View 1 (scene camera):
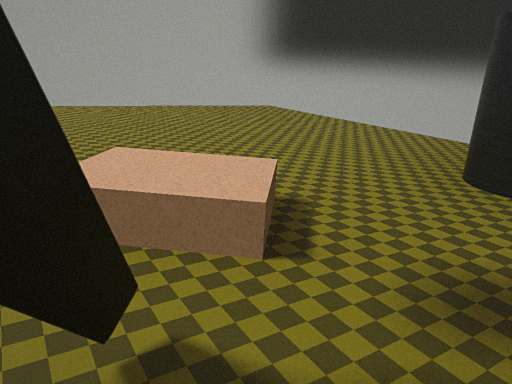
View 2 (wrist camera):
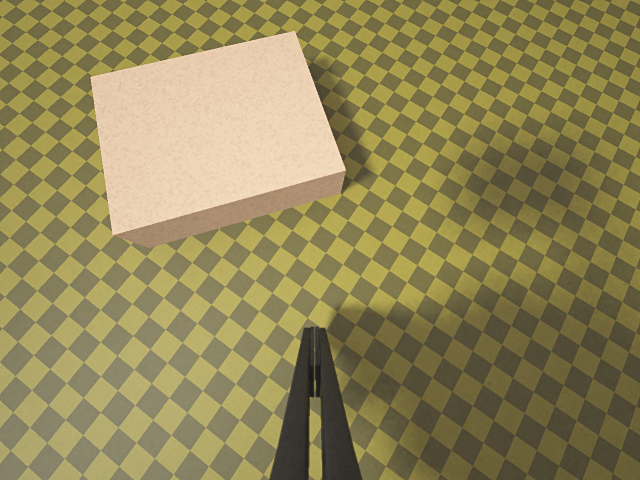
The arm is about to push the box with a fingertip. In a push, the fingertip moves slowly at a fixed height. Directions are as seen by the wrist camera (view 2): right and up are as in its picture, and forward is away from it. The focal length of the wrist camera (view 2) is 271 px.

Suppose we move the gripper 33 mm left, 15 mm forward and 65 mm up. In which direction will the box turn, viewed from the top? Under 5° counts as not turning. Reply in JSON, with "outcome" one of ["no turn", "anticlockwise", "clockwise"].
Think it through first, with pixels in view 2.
The push goes from [314, 341] to [235, 170].
In view 2, it goes mostly up.
The center of mass is at [222, 138].
The push's line passes through the center of mass.
Pushing up, through the center of mass, slides it with almost no turn.
Answer: {"outcome": "no turn"}

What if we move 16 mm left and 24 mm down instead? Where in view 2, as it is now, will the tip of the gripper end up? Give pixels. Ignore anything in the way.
[270, 409]

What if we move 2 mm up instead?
[314, 336]

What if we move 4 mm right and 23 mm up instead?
[326, 277]
